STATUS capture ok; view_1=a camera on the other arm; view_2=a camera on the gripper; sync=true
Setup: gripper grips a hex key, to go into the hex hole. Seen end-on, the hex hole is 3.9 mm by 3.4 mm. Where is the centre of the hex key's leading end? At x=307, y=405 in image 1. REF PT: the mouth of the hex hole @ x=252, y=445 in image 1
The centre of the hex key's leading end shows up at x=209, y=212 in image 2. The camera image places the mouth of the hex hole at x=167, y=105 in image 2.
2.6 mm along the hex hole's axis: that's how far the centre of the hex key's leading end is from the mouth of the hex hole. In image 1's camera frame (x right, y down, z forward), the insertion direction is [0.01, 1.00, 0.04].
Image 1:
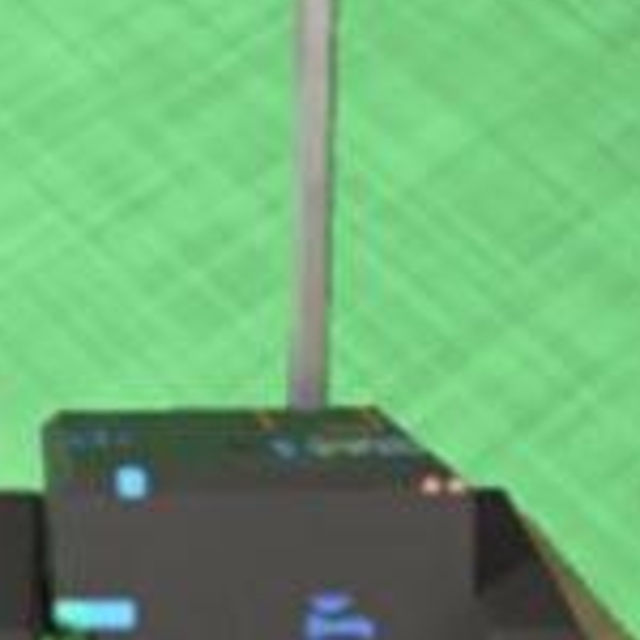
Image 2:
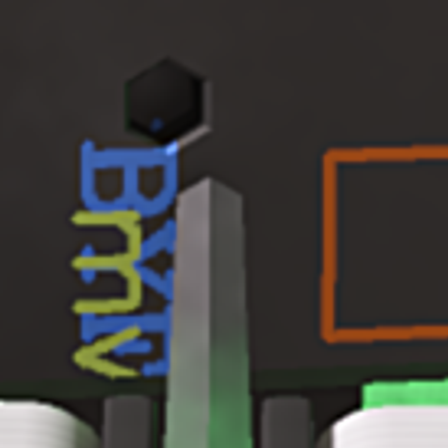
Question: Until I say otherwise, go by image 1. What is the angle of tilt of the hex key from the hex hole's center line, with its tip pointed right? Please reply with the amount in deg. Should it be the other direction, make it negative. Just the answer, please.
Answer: -2
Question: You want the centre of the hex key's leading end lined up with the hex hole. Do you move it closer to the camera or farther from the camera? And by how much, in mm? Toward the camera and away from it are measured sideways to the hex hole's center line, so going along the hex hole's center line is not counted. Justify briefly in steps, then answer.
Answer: Image 1: tip at x=307, y=405, hex hole at x=252, y=445
Image 2: tip at x=209, y=212, hex hole at x=167, y=105
Let g be the gap along the axis, d the offset away from image 1's camera, and s the offset to the right in image 1
s ≈ 4.0 mm
In image 1 it looks 2.9 mm out along the axis: 0.99 g + 0.16 d = 2.9
In image 2 it looks -1.5 mm across the axis (right is positive): 0.7 d - 0.71 s = -1.5
Solving: g = 2.6 mm, d = 1.9 mm
=> closer, 1.9 mm
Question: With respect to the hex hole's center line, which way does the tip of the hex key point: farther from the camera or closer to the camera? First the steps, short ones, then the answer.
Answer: If it were straight, the hex key would be seen about 82° from end-on
It's seen about 72° from end-on
Its rear end leans 82 - 72 = 10° closer to the camera, so its tip points farther from the camera
=> farther
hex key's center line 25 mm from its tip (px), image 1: x=314, y=68
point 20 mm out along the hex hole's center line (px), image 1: x=249, y=169
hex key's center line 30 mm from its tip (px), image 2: x=208, y=431
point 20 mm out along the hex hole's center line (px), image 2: x=253, y=214
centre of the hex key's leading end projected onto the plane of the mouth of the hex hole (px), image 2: x=199, y=198
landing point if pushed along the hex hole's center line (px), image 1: x=307, y=441
